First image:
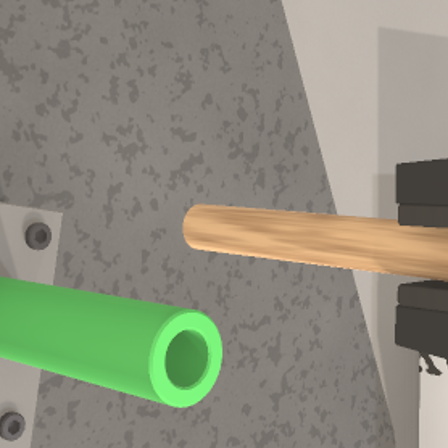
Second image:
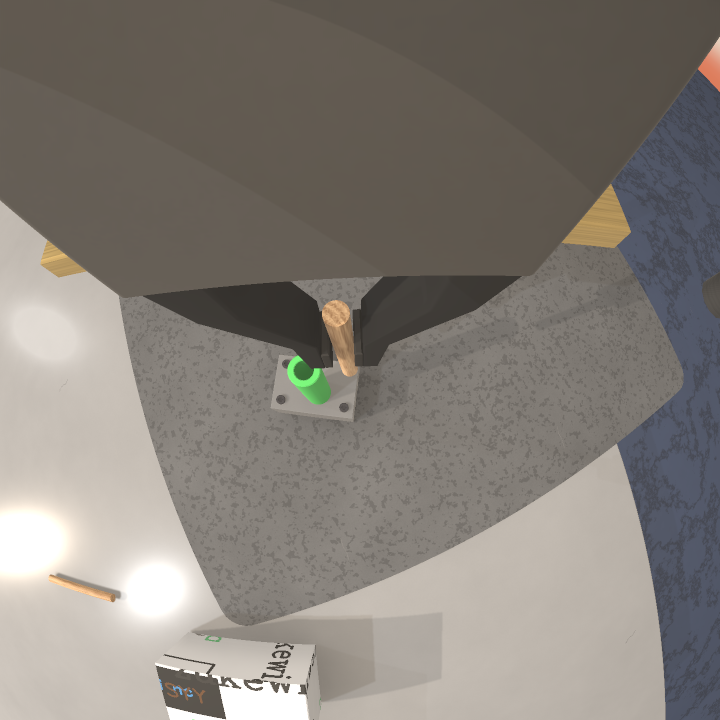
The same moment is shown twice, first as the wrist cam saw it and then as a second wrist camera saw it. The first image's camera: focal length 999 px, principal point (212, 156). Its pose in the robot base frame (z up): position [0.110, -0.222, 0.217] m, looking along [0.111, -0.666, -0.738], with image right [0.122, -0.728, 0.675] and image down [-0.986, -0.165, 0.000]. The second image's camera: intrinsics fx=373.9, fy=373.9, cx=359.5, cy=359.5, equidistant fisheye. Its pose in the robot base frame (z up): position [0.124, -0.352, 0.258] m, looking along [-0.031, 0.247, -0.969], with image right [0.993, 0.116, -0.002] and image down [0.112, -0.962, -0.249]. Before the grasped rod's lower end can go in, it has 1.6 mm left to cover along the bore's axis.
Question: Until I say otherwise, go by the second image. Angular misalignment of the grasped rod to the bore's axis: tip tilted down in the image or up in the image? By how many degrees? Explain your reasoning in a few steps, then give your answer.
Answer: Tip at (349, 368)
50 mm back along its center line: (341, 334)
If it were straight, that would be at (344, 328)
The difference has a component of 6.4 px down in the image
At about 3.37 px/mm, that's 6.4 / 3.37 = 1.9 mm
Its rear end leans asin(1.9 / 50) = 2° that way, so its tip points up in the image
Final answer: 2° up
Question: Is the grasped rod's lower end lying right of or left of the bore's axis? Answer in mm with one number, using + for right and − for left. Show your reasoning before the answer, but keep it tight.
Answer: Tip at (349, 368), bore at (303, 370)
Gap along the axis ≈ 1.6 mm
Pushed straight in, it lands at (349, 369)
Its miss has a component of 46.1 px right
Scale that way ≈ 2.4 px/mm
Offset = 46.1 / 2.4 = 19.2 mm
Final answer: 19.2
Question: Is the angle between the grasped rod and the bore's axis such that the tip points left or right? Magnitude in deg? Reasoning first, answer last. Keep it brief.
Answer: Tip at (349, 368)
50 mm back along its center line: (341, 334)
If it were straight, that would be at (344, 328)
The difference has a component of 3.5 px left
At about 3.56 px/mm, that's 3.5 / 3.56 = 1.0 mm
Its rear end leans asin(1.0 / 50) = 1° that way, so its tip points right
Final answer: 1° right
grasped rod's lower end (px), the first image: (199, 226)
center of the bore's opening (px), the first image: (188, 358)
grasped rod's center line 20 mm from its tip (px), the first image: (305, 237)
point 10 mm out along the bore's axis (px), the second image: (300, 364)
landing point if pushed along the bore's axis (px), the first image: (192, 226)
